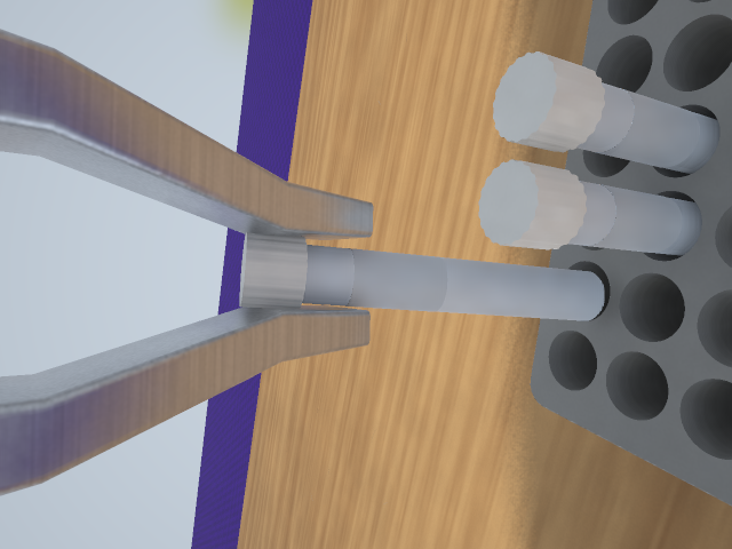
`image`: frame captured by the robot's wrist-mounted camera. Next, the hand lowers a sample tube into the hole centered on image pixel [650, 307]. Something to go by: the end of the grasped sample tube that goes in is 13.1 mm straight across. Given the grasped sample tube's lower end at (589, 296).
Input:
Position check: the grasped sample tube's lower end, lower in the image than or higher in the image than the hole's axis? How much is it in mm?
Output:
Higher, 2.2 mm
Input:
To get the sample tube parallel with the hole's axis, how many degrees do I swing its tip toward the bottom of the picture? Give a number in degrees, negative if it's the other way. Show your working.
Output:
Tip at (589, 296)
50 mm back along its center line: (412, 282)
If it were straight, that would be at (431, 290)
The difference has a component of 7.7 px toward the top of the picture
At about 4.4 px/mm, that's 7.7 / 4.4 = 1.8 mm
Its back end leans asin(1.8 / 50) = 2° that way, so its tip points toward the bottom of the picture
Answer: -2
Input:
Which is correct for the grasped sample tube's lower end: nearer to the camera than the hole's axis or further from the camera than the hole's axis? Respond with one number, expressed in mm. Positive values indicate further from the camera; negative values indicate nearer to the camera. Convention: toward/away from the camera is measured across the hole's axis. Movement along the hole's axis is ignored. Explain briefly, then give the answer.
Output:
Tip at (589, 296), hole at (650, 307)
Gap along the axis ≈ 3.1 mm
Pushed straight in, it lands at (597, 296)
Its miss has a component of 53.3 px further from the camera
Scale that way ≈ 3.56 px/mm
Offset = 53.3 / 3.56 = 15.0 mm
Answer: 15.0
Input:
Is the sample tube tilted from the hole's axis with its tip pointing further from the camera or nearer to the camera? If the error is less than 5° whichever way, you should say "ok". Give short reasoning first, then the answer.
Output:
Tip at (589, 296)
50 mm back along its center line: (412, 282)
If it were straight, that would be at (431, 290)
The difference has a component of 23.7 px further from the camera
At about 2.45 px/mm, that's 23.7 / 2.45 = 9.7 mm
Its back end leans asin(9.7 / 50) = 11° that way, so its tip points nearer to the camera
Answer: Nearer
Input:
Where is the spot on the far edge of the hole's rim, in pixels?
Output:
(619, 306)
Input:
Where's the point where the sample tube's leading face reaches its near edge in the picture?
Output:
(605, 296)
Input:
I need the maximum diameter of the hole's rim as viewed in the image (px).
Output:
69 px
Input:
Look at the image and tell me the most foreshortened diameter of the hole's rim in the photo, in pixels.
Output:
65 px
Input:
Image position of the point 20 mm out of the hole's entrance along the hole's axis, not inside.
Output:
(593, 305)
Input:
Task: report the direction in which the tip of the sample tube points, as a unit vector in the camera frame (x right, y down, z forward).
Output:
[0.96, 0.08, 0.28]
